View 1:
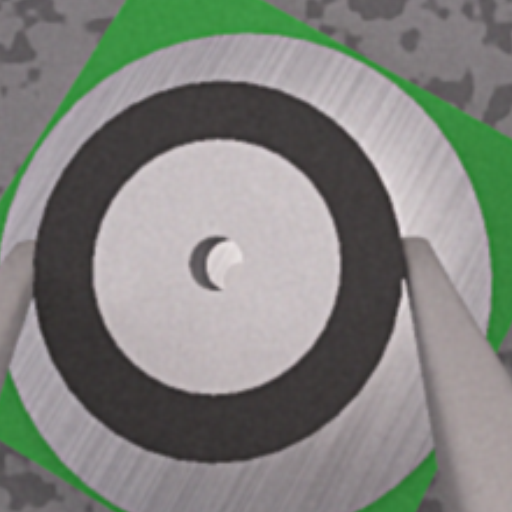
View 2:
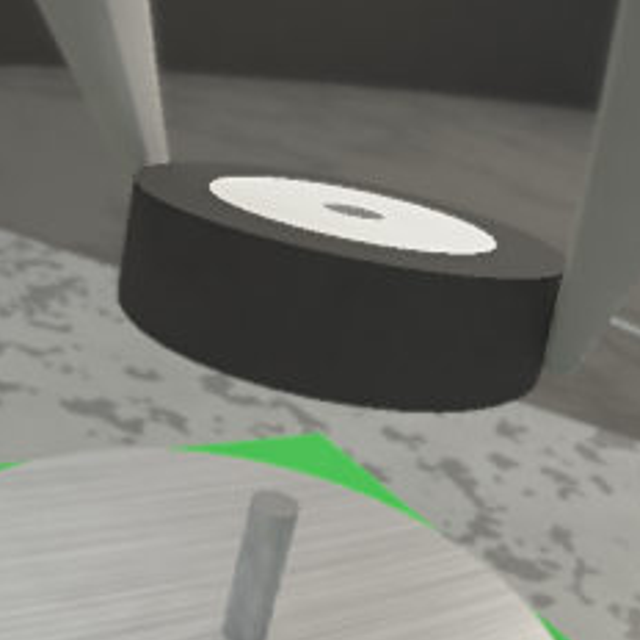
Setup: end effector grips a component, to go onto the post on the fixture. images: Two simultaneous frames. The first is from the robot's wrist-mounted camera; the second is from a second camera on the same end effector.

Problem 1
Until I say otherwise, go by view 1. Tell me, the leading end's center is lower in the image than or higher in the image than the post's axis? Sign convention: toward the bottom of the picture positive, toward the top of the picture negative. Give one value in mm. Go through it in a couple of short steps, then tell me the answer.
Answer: Leading end at [231, 265], post at [240, 280]
Gap along the axis ≈ 24.9 mm
Pushed straight on, it lands at [241, 262]
Its miss has a component of 17.4 px toward the top of the picture
Scale that way ≈ 5.4 px/mm
Offset = 17.4 / 5.4 = 3.2 mm
Final answer: -3.2

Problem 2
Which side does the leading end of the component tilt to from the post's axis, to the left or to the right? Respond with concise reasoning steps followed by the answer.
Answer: Leading end at [231, 265]
10 mm back along its center line: [221, 263]
If it were straight, that would be at [225, 266]
The difference has a component of 4.3 px to the left
At about 6.55 px/mm, that's 4.3 / 6.55 = 0.7 mm
Its back end leans asin(0.7 / 10) = 4° that way, so its leading end points to the right
Final answer: right

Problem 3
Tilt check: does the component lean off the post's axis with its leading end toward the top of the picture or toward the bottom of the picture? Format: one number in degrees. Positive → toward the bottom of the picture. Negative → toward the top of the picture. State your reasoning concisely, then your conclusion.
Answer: Leading end at [231, 265]
10 mm back along its center line: [221, 263]
If it were straight, that would be at [225, 266]
The difference has a component of 2.6 px toward the top of the picture
At about 6.7 px/mm, that's 2.6 / 6.7 = 0.4 mm
Its back end leans asin(0.4 / 10) = 2° that way, so its leading end points toward the bottom of the picture
Final answer: +2
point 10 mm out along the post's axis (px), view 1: [237, 282]
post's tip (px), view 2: [275, 503]
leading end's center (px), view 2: [329, 329]
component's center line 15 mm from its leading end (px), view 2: [352, 215]
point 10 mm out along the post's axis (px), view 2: [291, 438]
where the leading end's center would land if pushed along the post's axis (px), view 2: [286, 494]

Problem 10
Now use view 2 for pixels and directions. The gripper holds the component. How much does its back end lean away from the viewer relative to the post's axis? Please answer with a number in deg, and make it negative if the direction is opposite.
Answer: +3
